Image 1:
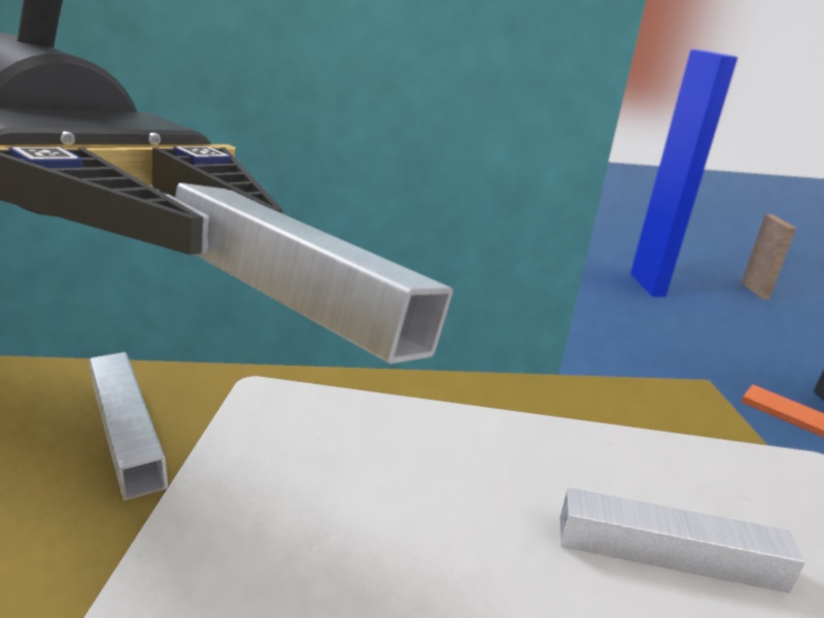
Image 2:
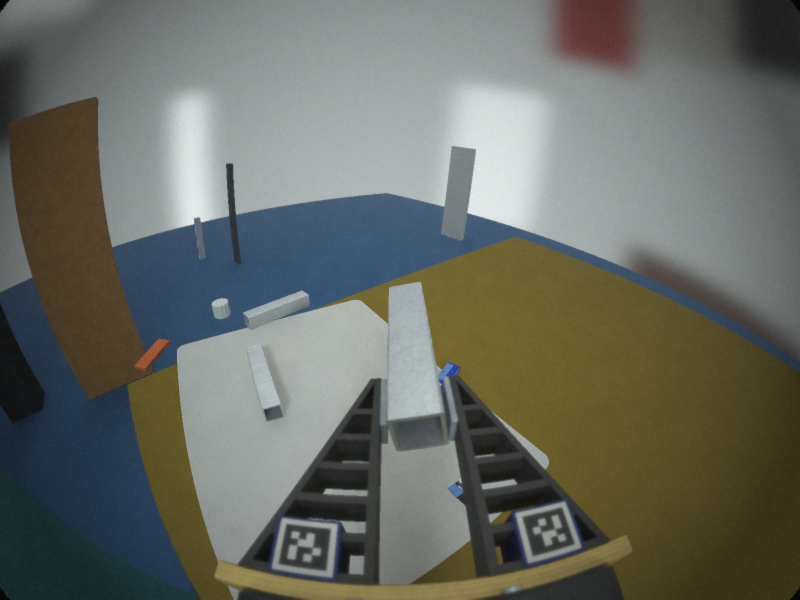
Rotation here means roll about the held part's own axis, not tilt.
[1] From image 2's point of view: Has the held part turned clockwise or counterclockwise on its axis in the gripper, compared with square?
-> counterclockwise
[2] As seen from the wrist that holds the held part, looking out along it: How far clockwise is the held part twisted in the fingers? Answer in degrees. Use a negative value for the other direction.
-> -10
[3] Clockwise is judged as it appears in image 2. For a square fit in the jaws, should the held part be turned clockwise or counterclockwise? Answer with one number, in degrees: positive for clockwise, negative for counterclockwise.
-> 10
